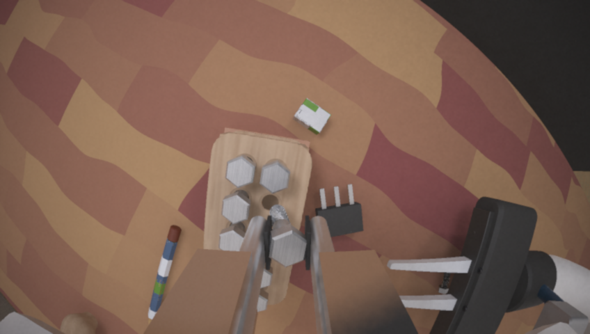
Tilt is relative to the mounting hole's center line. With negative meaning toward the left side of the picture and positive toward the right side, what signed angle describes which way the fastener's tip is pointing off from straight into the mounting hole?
-5°
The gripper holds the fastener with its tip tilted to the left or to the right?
The tip is tilted to the left.
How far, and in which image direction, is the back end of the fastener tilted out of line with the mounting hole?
5° to the right
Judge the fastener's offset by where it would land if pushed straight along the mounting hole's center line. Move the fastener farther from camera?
No
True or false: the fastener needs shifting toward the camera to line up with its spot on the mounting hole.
True
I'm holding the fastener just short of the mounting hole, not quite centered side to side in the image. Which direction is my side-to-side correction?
Leftward.
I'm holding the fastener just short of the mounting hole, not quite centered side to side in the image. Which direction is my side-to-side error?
Rightward.
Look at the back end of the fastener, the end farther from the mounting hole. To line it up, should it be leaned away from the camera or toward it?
Away
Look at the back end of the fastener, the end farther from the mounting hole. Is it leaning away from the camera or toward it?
Toward it
